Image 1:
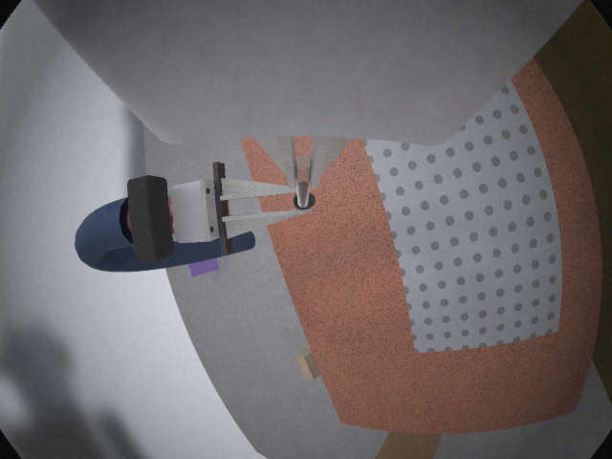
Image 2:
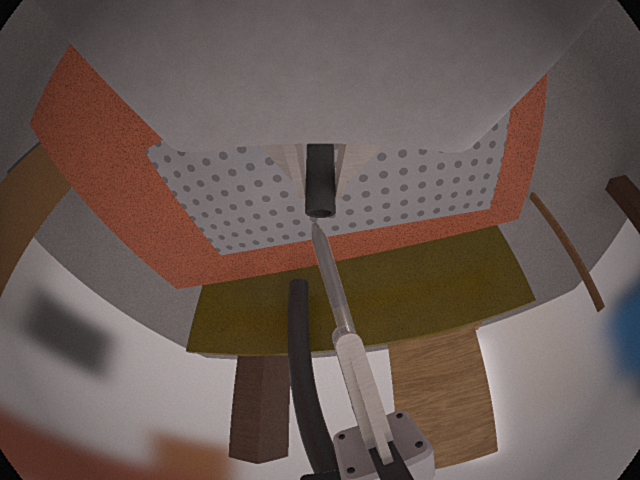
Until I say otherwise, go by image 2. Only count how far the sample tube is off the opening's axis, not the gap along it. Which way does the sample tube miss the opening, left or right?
left
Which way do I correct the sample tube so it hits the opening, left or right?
right
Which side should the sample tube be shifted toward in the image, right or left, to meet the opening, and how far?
Right, 3.2 mm
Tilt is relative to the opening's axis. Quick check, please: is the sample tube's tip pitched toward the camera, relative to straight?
Yes
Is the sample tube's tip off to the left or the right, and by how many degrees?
The left, 17.0°
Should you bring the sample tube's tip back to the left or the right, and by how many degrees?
The right, 17.0°
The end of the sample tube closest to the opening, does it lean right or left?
It leans left.
